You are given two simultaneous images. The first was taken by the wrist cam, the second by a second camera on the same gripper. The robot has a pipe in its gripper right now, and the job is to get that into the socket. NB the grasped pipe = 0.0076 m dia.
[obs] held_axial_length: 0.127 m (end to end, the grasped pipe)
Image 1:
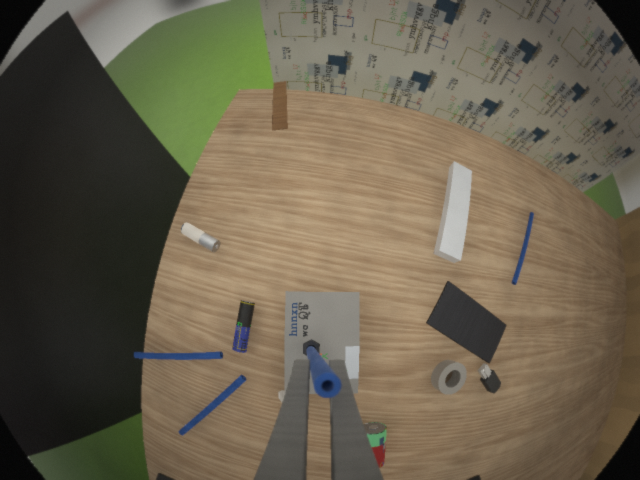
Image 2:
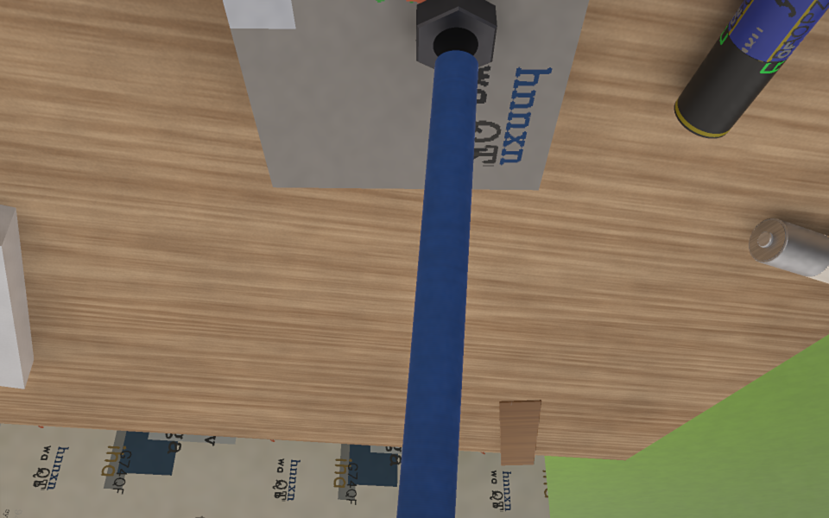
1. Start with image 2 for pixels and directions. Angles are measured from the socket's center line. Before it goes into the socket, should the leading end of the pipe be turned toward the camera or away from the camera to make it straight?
away
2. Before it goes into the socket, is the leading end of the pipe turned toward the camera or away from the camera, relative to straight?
toward
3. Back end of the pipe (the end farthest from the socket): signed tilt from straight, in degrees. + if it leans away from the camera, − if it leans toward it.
6°
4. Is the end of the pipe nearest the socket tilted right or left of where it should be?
right
